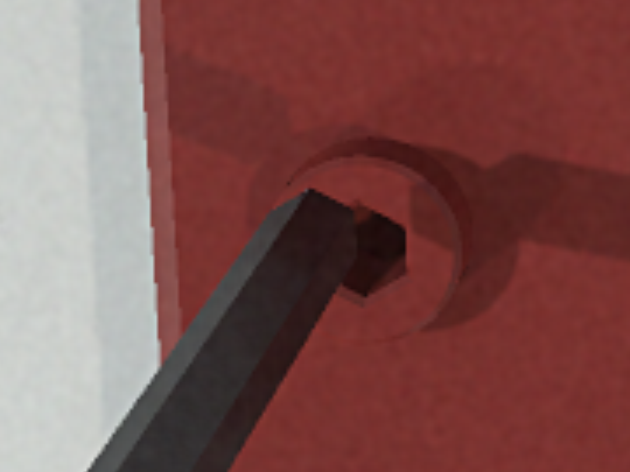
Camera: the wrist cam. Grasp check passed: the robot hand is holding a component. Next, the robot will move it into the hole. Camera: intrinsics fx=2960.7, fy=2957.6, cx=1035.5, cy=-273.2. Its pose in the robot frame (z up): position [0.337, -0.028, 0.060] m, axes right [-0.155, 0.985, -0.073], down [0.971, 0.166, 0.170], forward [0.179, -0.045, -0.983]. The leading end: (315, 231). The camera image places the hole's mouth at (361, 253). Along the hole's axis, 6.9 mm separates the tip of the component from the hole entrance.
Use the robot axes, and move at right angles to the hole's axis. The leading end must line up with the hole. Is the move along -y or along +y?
+y

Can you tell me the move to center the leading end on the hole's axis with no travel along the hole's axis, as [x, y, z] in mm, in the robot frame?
[3.5, 1.5, -0.1]

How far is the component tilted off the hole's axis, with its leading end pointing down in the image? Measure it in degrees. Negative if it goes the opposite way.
-1

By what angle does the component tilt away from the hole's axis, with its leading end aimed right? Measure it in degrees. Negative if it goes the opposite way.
1

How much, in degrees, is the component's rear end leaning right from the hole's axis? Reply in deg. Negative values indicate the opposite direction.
-1

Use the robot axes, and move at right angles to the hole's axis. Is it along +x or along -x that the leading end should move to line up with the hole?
+x

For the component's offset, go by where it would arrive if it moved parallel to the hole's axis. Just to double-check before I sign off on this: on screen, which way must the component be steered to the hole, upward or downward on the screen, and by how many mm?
Downward, 3.7 mm

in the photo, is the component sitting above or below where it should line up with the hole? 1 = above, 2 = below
1
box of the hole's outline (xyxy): [317, 208, 405, 297]
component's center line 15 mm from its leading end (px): (242, 342)
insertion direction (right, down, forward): [-0.02, -0.17, 0.99]
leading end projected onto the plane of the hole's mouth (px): (342, 189)
